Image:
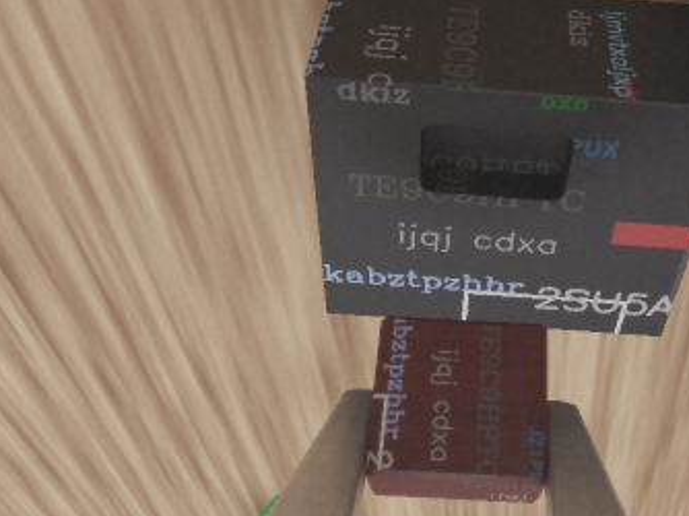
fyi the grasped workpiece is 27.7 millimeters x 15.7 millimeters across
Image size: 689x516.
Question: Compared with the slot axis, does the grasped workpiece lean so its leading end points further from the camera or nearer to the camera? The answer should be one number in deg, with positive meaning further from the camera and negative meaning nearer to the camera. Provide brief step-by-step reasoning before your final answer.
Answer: Leading end at (463, 336)
20 mm back along its center line: (457, 453)
If it were straight, that would be at (457, 439)
The difference has a component of 17.3 px further from the camera
At about 3.28 px/mm, that's 17.3 / 3.28 = 5.3 mm
Its back end leans asin(5.3 / 20) = 15° that way, so its leading end points nearer to the camera
Answer: -15

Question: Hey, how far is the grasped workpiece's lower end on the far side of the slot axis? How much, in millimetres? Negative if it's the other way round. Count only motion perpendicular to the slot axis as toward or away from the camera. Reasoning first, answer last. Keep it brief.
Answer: Leading end at (463, 336), slot at (494, 164)
Gap along the axis ≈ 38.5 mm
Pushed straight in, it lands at (472, 184)
Its miss has a component of 21.7 px further from the camera
Scale that way ≈ 3.67 px/mm
Offset = 21.7 / 3.67 = 5.9 mm
Answer: 5.9

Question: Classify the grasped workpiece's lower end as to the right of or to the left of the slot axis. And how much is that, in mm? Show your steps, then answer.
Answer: Leading end at (463, 336), slot at (494, 164)
Gap along the axis ≈ 38.5 mm
Pushed straight in, it lands at (472, 184)
Its miss has a component of 21.4 px to the left
Scale that way ≈ 4.93 px/mm
Offset = 21.4 / 4.93 = 4.3 mm
Answer: 4.3 mm left

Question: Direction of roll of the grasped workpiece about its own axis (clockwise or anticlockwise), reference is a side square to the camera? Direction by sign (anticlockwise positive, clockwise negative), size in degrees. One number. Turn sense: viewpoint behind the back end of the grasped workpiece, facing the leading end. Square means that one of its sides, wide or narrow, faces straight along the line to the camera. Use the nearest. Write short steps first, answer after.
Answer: Across its leading end, its midline runs from (387, 332) to (539, 340)
Square to the camera, that would run from (387, 332) to (539, 339)
So it's rolled about 0°
Answer: 0
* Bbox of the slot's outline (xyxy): [419, 123, 576, 201]
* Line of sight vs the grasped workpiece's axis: 68°
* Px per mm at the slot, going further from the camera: 3.8
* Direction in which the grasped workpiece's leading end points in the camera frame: [0.04, -0.86, 0.51]
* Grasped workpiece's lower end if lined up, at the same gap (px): (490, 315)
